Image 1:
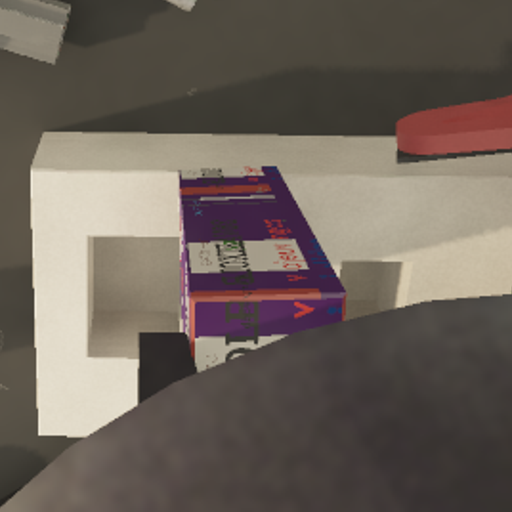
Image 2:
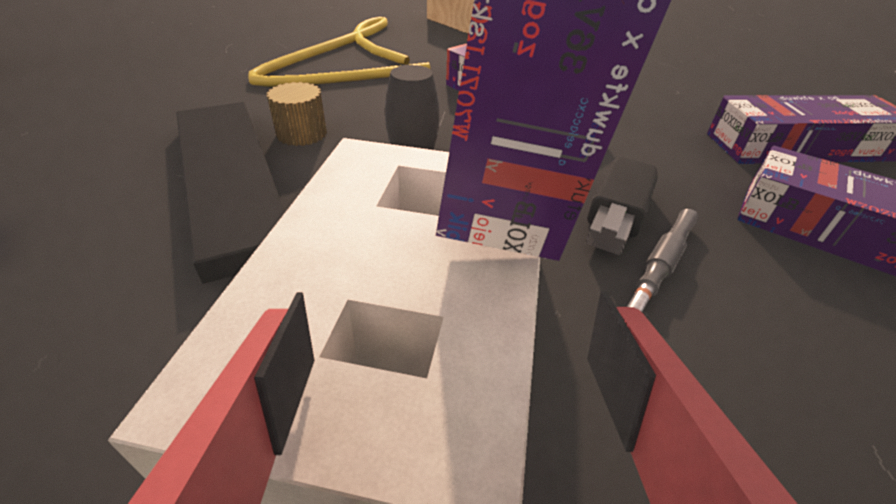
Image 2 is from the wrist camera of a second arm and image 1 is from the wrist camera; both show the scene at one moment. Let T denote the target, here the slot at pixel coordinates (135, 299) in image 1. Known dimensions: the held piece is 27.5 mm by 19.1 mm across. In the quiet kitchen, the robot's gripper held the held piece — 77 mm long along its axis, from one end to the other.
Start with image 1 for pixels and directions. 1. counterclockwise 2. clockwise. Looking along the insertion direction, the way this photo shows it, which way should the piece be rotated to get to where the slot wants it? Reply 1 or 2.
2

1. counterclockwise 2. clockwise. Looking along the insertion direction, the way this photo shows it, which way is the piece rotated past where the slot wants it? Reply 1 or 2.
1

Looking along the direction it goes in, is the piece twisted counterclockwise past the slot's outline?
Yes.

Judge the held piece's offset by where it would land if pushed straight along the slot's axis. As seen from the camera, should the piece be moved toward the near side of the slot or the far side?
far

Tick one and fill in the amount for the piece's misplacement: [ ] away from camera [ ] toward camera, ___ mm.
Toward camera, 16.3 mm

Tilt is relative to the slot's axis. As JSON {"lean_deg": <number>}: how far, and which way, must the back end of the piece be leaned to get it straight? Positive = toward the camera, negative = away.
{"lean_deg": -6.1}

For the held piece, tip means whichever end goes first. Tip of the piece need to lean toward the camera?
Yes

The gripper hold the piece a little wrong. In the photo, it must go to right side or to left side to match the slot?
Left side

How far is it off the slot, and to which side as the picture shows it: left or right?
19.9 mm to the right

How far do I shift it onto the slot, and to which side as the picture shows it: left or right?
19.9 mm to the left

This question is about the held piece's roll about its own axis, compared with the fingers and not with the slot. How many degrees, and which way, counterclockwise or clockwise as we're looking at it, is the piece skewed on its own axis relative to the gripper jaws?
3.2 degrees counterclockwise

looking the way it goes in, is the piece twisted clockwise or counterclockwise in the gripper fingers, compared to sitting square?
counterclockwise
